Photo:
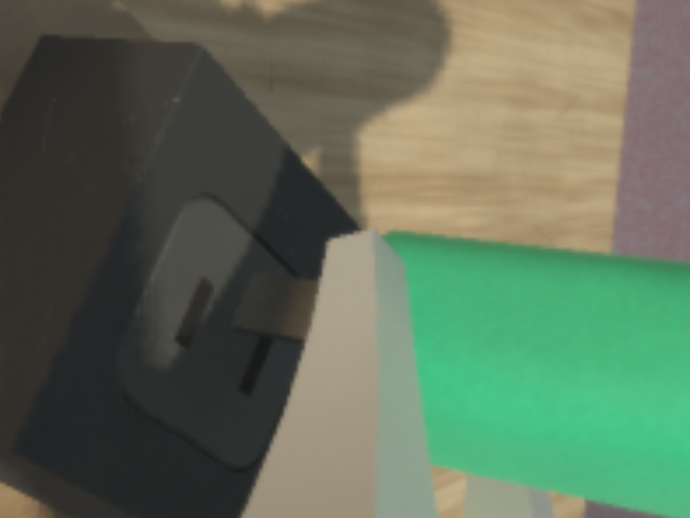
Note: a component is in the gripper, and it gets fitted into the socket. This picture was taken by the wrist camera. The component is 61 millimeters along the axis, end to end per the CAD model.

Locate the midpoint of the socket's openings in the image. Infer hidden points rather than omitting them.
(226, 339)
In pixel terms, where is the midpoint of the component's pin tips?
(274, 328)
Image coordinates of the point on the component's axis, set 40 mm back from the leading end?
(621, 385)
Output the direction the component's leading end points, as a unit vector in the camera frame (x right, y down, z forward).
[-0.86, -0.12, 0.49]
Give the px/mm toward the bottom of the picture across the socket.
9.5
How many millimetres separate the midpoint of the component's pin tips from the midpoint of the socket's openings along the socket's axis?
3 mm
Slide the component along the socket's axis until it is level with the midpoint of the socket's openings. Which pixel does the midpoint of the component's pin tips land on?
(250, 323)
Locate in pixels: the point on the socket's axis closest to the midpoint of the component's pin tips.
(251, 343)
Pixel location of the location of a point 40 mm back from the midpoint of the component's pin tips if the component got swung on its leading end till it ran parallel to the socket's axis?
(625, 392)
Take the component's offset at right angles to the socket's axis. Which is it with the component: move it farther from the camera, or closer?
Move it closer to the camera, 4 mm.
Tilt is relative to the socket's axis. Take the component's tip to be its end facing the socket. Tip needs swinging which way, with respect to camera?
Toward the camera.
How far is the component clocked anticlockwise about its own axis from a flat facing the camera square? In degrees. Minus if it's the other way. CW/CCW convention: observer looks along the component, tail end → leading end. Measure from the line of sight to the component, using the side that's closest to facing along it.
-20
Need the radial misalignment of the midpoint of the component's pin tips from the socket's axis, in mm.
4 mm
